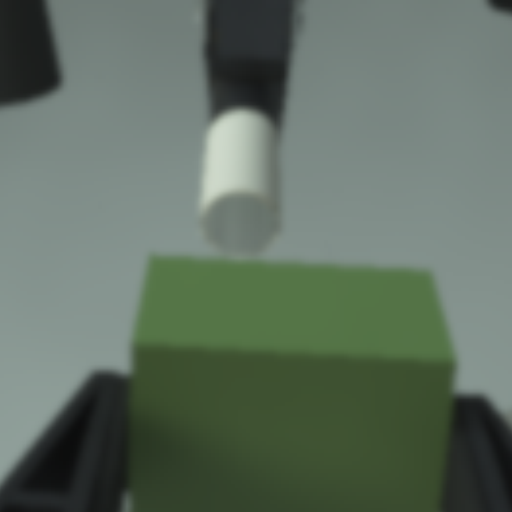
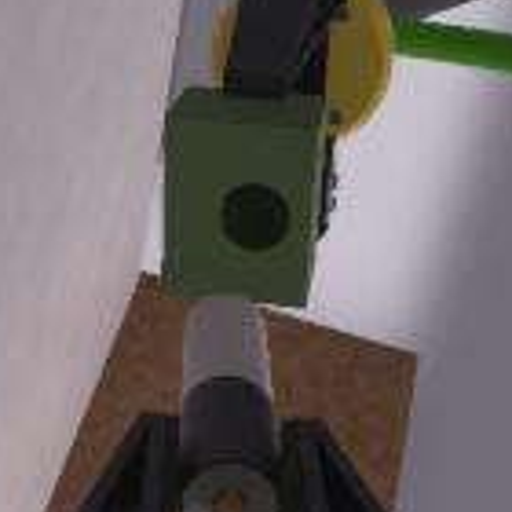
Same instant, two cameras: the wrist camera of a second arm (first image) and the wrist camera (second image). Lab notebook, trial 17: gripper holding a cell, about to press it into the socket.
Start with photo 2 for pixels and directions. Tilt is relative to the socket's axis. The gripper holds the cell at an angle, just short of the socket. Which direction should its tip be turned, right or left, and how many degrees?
Right, 9 degrees
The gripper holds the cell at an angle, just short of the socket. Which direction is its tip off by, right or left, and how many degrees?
Left, 9 degrees
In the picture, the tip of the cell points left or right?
left
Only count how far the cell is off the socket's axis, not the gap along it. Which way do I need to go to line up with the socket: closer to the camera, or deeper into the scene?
Closer to the camera.
